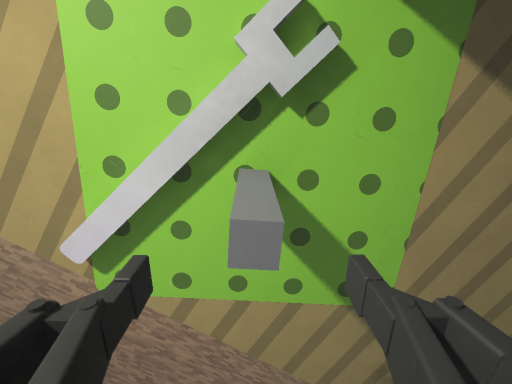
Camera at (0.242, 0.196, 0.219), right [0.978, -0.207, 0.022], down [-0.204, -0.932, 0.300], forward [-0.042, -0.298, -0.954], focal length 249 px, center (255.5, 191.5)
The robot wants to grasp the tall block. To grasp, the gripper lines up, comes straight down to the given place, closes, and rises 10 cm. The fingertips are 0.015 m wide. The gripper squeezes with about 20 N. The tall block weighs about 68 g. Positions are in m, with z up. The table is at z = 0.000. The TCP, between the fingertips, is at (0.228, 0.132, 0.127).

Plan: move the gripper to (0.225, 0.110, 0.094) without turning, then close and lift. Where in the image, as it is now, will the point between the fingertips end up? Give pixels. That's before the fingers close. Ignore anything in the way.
(252, 271)

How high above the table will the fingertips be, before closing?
0.094 m

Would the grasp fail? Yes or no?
Yes
